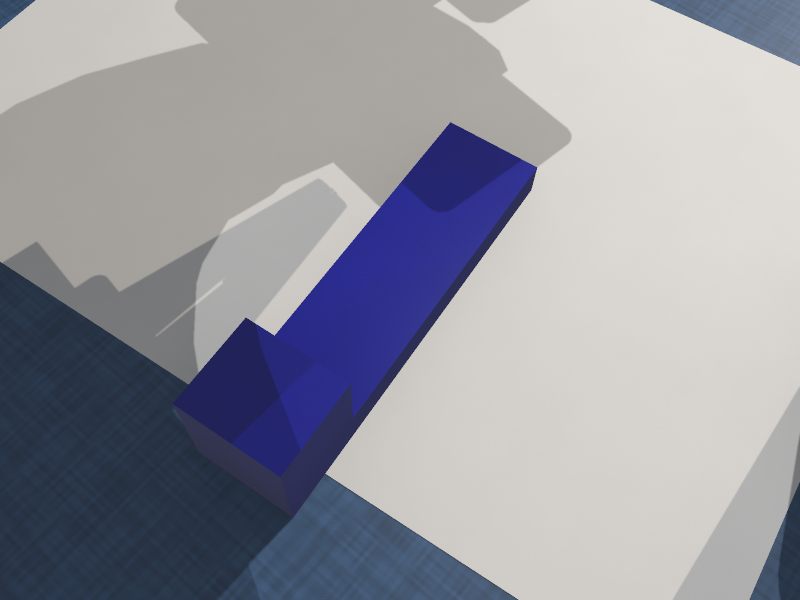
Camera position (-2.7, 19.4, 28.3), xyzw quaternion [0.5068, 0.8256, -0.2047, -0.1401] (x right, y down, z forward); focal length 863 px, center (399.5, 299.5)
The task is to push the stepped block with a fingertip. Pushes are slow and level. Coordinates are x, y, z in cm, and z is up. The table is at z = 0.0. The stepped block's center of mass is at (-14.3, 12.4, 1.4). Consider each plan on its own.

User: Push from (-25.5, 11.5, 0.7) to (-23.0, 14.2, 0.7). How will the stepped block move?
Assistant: It slides, and turns clockwise by about 10° (seen from above).

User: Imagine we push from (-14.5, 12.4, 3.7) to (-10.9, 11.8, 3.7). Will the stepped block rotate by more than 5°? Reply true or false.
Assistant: false

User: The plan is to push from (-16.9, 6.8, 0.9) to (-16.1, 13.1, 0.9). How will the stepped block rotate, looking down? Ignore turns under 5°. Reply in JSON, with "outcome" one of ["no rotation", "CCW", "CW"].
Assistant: {"outcome": "CW"}

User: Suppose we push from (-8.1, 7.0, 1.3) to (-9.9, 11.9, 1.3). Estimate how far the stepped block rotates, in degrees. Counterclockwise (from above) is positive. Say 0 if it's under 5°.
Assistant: 24

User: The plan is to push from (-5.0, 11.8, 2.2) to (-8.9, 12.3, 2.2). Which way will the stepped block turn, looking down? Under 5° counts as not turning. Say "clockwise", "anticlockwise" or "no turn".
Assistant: no turn

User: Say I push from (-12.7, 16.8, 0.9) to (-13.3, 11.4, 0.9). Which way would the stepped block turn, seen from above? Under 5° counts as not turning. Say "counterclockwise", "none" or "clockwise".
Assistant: clockwise

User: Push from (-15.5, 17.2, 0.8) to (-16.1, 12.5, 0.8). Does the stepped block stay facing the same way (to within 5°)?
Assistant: No.

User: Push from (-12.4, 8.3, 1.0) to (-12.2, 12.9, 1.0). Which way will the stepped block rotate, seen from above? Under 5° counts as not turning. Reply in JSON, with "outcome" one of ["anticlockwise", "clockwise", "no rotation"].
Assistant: {"outcome": "anticlockwise"}

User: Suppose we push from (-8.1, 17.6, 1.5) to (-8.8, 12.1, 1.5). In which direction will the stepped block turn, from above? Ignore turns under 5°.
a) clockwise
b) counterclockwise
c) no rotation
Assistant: a

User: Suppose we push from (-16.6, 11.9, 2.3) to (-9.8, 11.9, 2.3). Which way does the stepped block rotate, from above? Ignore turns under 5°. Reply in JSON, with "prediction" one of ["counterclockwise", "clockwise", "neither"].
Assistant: {"prediction": "neither"}

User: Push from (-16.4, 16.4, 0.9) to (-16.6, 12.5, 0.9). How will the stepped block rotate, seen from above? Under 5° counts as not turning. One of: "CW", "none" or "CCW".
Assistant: CCW

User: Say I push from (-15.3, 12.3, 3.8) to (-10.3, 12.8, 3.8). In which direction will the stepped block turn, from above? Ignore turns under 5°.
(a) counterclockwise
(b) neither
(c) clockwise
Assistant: b
